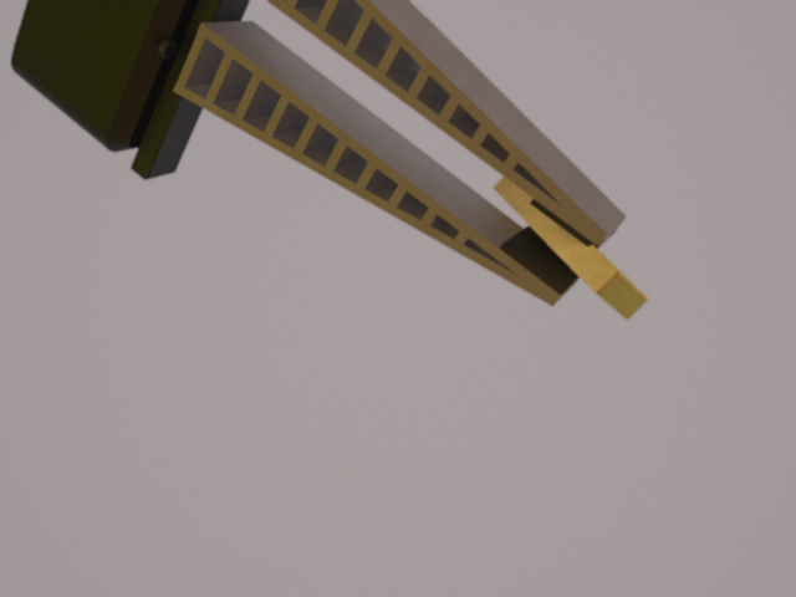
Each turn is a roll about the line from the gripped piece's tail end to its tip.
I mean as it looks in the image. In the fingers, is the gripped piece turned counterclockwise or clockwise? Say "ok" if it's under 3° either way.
clockwise
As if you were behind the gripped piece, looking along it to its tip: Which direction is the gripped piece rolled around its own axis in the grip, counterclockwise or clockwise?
counterclockwise
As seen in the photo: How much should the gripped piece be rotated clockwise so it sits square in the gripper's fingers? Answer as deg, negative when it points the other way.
-20
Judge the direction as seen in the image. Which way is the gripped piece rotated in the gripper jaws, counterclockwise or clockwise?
clockwise
